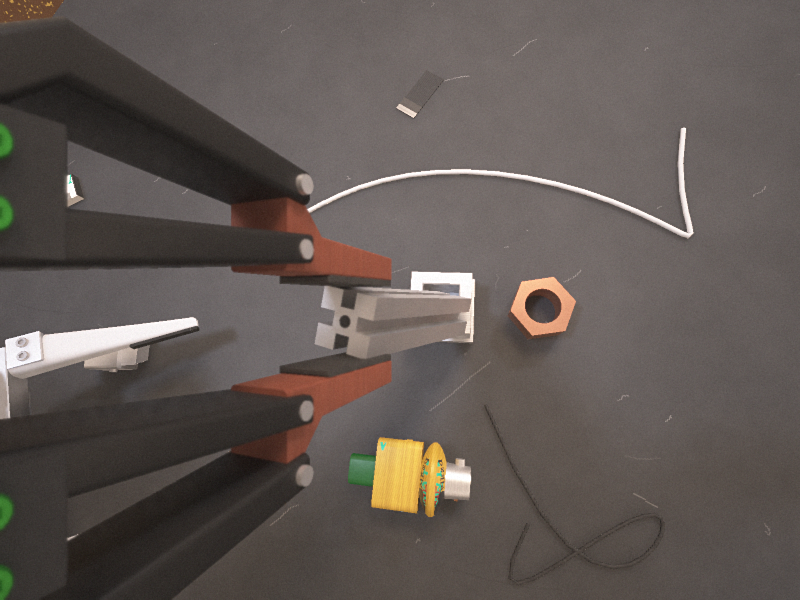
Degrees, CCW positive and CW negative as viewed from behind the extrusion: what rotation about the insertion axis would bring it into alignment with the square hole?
11.9°

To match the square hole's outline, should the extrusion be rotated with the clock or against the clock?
against

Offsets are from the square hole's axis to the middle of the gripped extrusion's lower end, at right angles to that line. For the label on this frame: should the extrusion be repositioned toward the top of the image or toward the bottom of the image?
Top

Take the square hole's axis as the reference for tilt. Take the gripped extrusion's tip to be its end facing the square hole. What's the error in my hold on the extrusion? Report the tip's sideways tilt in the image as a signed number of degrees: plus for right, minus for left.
17.7°

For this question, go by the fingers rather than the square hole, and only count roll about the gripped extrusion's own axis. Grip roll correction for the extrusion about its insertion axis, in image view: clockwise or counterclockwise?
counterclockwise

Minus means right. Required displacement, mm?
5.8 mm

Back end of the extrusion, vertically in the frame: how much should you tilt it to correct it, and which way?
11.6°, up

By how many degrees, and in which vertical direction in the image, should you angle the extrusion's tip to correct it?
11.6° down
